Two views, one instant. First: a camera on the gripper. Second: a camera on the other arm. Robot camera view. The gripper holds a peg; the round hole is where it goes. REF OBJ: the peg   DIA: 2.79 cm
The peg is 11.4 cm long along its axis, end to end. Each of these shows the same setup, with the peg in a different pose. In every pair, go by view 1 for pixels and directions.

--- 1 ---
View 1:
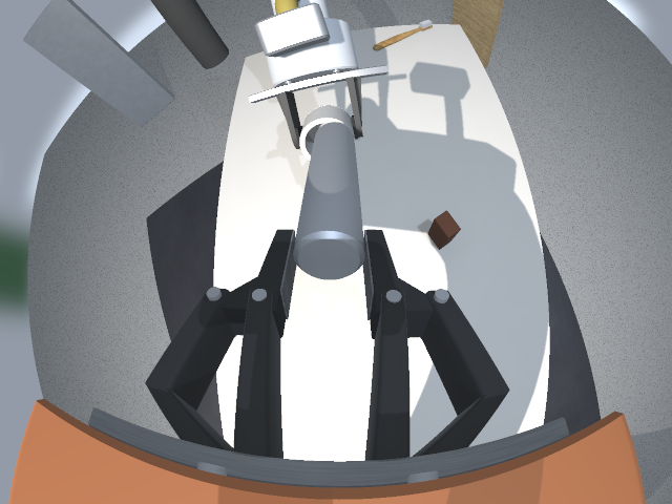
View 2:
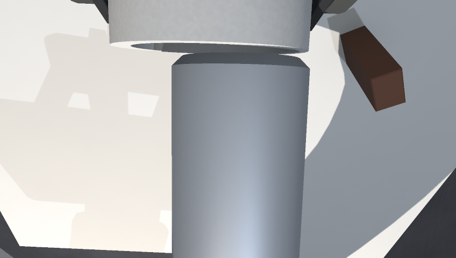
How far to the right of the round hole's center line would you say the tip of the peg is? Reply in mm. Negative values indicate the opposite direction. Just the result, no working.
5

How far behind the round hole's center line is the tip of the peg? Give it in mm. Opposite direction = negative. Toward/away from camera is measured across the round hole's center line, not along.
-4

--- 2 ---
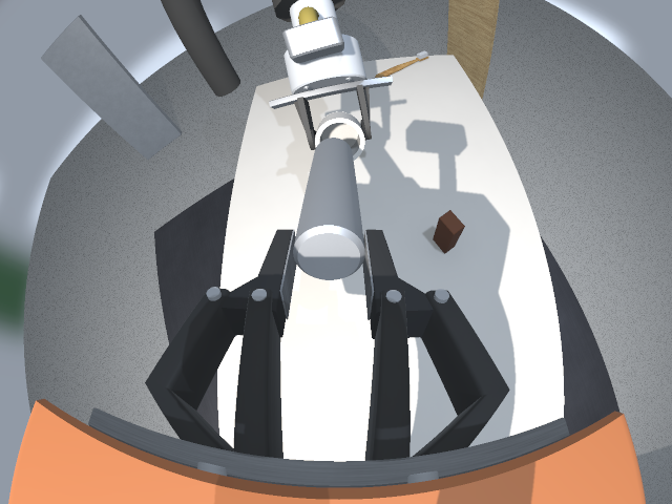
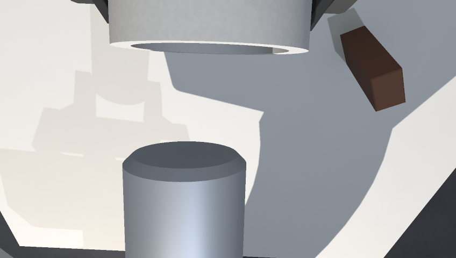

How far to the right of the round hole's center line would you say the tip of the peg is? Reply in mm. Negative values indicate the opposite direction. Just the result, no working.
-5

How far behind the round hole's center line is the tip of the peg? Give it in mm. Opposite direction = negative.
3
